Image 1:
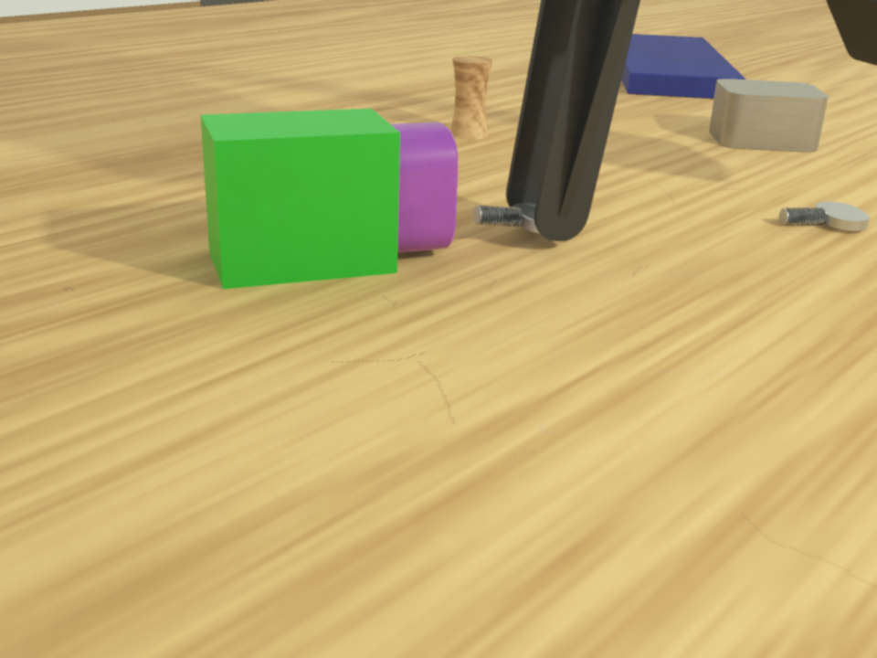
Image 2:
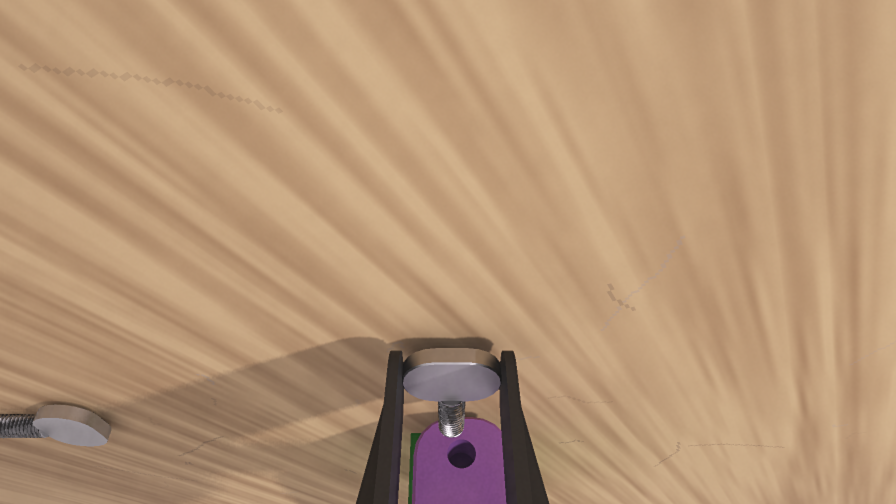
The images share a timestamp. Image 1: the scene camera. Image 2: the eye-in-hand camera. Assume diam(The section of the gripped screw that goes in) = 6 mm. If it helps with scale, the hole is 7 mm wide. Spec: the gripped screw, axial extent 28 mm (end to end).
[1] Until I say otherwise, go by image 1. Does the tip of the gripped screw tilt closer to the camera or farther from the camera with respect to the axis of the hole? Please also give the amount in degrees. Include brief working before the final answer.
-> Tip at (476, 214)
10 mm back along its center line: (507, 216)
If it were straight, that would be at (507, 212)
The difference has a component of 0.5 px farther from the camera
At about 1.28 px/mm, that's 0.5 / 1.28 = 0.4 mm
Its back end leans asin(0.4 / 10) = 2° that way, so its tip points closer to the camera
Final answer: 2 degrees closer
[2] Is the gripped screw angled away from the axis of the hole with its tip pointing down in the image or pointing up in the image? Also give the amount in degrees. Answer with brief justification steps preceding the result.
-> Tip at (476, 214)
10 mm back along its center line: (507, 216)
If it were straight, that would be at (507, 212)
The difference has a component of 4.1 px down in the image
At about 3.34 px/mm, that's 4.1 / 3.34 = 1.2 mm
Its back end leans asin(1.2 / 10) = 7° that way, so its tip points up in the image
Final answer: 7 degrees up
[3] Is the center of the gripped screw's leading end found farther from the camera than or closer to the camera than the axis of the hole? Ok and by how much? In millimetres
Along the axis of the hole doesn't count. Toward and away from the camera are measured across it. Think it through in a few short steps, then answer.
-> Image 1: tip at (476, 214), hole at (442, 212)
Image 2: tip at (451, 426), hole at (461, 453)
Let g be the gap along the axis, d the offset away from image 1's camera, and s the offset downward in image 1
s ≈ 1.3 mm
In image 1 it looks 10.2 mm out along the axis: 0.95 g - 0.32 d = 10.2
In image 2 it looks -2.6 mm across the axis (right is positive): -0.96 d + 0.29 s = -2.6
Solving: g = 11.8 mm, d = 3.1 mm
Final answer: 3.1 mm farther
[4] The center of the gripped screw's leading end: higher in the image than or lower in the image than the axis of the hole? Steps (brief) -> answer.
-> Tip at (476, 214), hole at (442, 212)
Gap along the axis ≈ 11.8 mm
Pushed straight in, it lands at (439, 217)
Its miss has a component of 4.6 px down in the image
Scale that way ≈ 3.44 px/mm
Offset = 4.6 / 3.44 = 1.3 mm
Final answer: lower
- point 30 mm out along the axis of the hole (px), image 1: (536, 205)
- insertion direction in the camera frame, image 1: [-0.95, 0.11, -0.31]
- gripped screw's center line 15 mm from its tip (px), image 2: (451, 390)
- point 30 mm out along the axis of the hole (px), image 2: (463, 403)
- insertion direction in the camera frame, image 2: [0.01, 0.61, 0.79]
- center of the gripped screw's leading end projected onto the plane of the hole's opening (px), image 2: (451, 444)
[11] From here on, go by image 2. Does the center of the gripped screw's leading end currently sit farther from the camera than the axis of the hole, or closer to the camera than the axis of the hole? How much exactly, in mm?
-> 2.2 mm farther
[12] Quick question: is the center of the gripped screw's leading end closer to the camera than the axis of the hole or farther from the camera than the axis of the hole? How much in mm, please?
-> 2.2 mm farther
